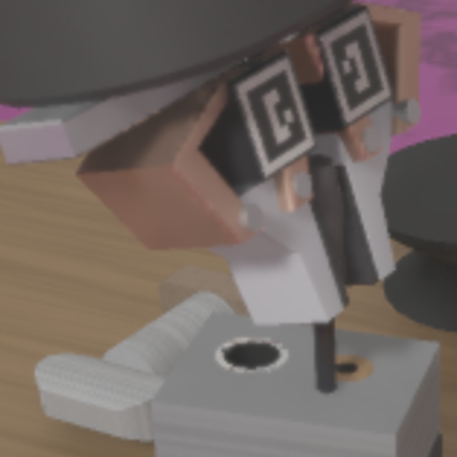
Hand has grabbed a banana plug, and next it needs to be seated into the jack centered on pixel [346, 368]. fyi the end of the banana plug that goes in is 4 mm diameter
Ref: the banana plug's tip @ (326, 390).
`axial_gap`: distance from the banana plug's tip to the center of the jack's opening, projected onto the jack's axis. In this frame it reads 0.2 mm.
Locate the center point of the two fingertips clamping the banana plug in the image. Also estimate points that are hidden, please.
(326, 296)
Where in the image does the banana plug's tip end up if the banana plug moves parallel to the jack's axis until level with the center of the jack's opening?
(326, 390)
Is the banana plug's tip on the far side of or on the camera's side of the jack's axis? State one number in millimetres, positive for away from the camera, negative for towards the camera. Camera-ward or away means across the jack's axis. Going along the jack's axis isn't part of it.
-8.6
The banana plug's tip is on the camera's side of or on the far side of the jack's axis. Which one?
Camera's side
